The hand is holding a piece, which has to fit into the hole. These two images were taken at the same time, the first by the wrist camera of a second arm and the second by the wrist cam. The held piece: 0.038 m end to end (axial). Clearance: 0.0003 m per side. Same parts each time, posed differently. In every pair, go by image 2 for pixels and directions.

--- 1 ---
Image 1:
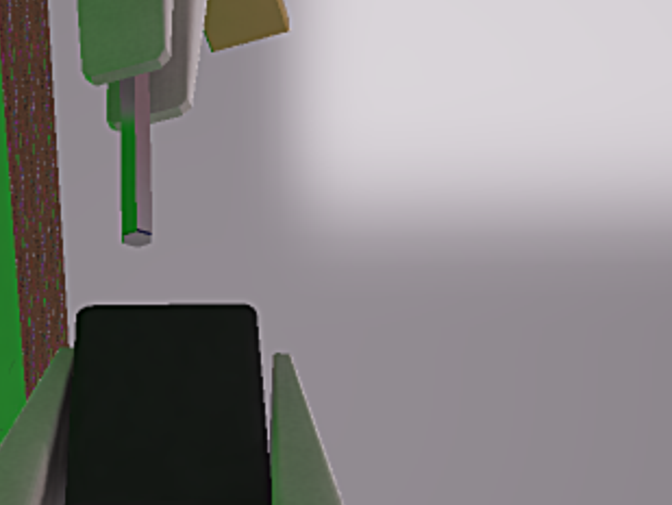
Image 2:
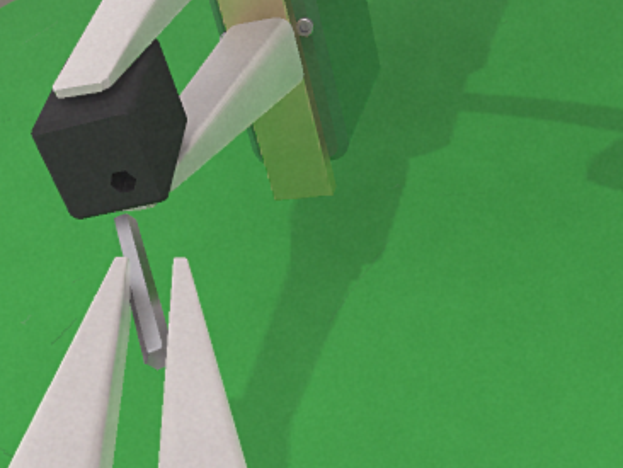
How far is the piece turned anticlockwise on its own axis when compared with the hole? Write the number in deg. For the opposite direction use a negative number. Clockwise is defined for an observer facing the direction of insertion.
1
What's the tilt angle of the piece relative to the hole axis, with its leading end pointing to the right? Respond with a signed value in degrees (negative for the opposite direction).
-15
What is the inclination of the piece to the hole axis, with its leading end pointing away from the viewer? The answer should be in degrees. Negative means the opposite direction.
10

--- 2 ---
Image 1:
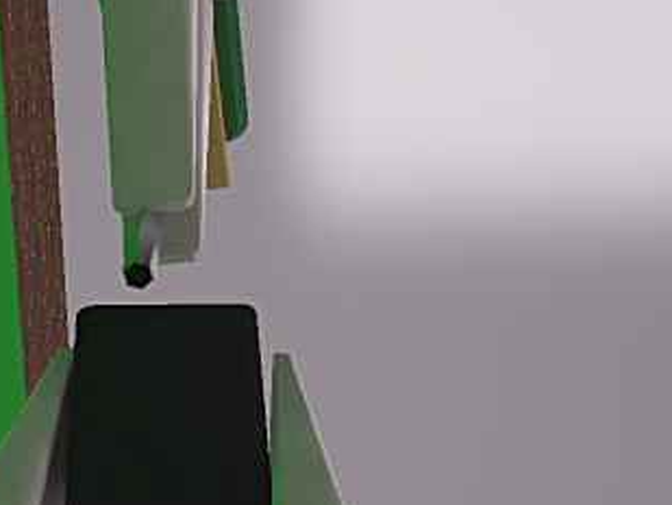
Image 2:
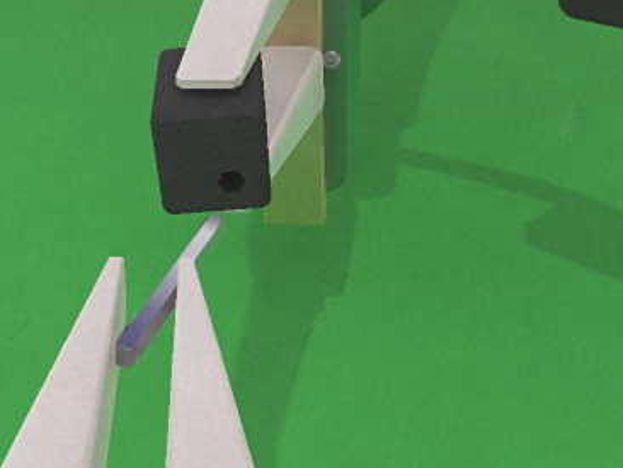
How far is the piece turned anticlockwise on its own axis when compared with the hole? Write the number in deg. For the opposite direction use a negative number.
-15
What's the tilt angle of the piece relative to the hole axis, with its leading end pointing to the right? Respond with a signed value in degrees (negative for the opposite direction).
20
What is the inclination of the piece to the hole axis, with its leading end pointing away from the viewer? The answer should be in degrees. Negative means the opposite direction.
2

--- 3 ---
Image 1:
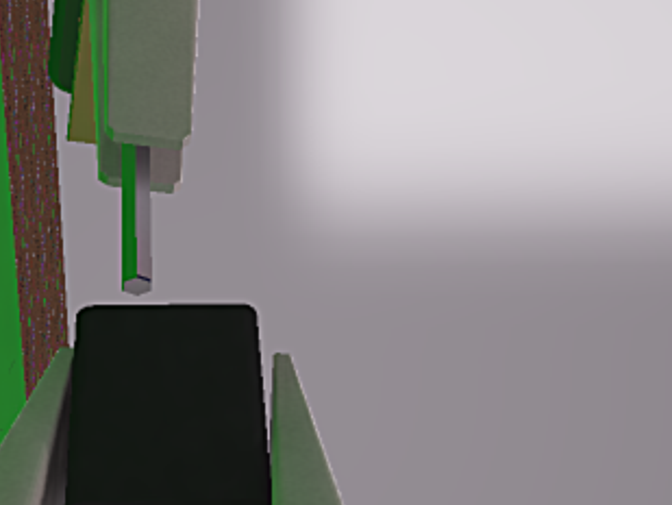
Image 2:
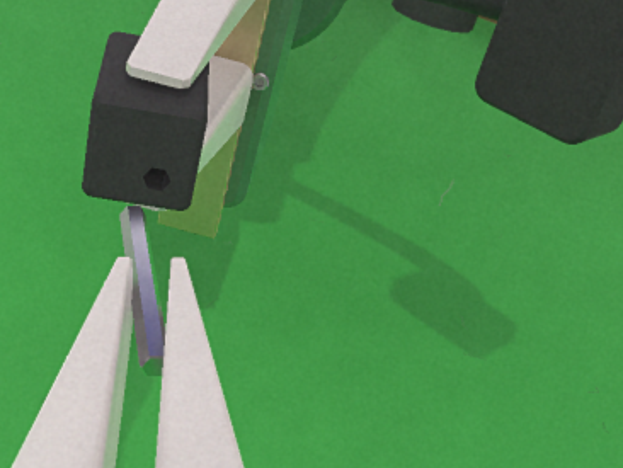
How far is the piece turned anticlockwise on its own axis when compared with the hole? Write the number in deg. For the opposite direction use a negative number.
1
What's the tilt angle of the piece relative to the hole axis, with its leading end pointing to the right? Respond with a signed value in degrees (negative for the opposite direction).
-9
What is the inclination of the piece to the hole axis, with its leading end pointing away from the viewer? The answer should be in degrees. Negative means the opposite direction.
-1

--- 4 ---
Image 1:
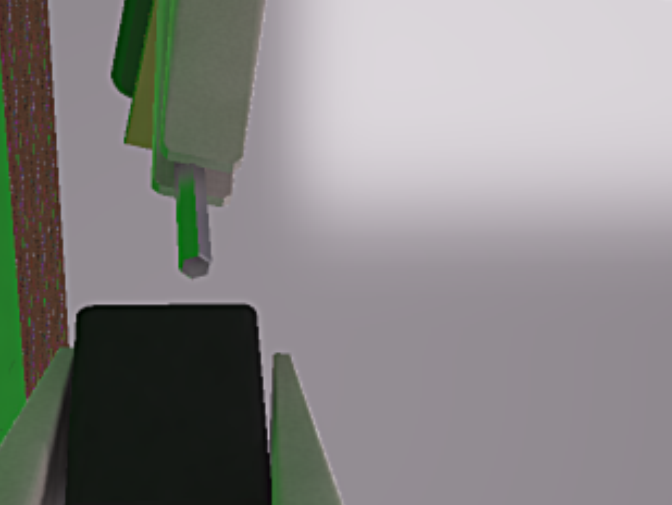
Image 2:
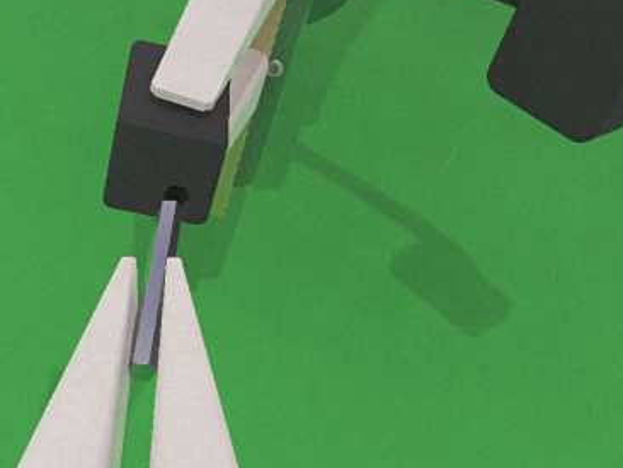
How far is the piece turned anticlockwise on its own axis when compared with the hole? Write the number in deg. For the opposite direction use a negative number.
12
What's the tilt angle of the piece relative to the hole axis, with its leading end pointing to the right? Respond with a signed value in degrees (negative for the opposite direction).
3
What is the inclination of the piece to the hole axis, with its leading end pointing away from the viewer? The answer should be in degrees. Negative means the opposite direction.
-1

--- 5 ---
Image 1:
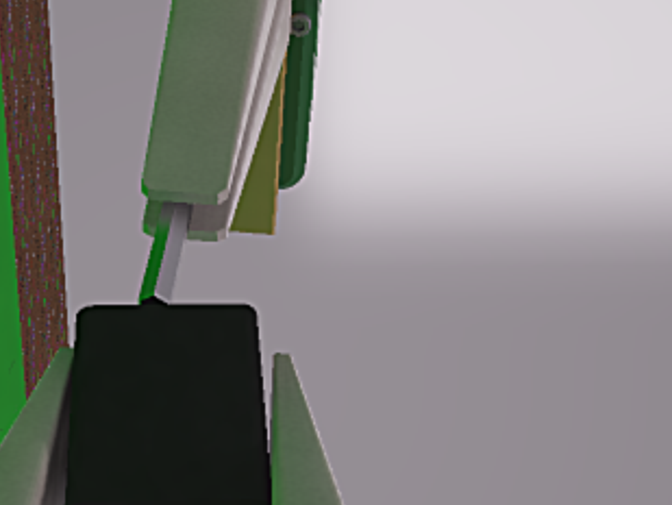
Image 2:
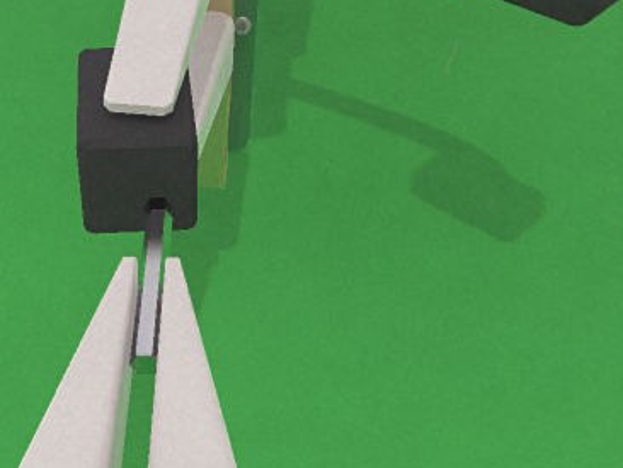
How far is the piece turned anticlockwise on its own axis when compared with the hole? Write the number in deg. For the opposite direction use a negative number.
2
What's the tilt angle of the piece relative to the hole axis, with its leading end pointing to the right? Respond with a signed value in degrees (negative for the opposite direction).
5
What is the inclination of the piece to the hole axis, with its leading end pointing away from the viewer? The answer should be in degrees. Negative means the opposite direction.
9
